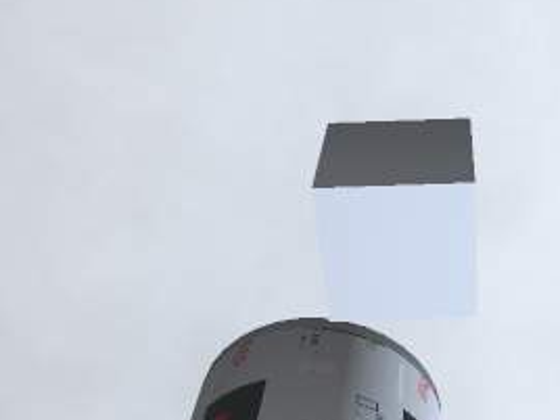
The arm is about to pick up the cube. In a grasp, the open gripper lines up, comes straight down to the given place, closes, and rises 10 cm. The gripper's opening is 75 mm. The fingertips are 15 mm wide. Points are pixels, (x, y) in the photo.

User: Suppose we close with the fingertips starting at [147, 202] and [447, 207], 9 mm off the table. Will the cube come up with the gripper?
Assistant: No.
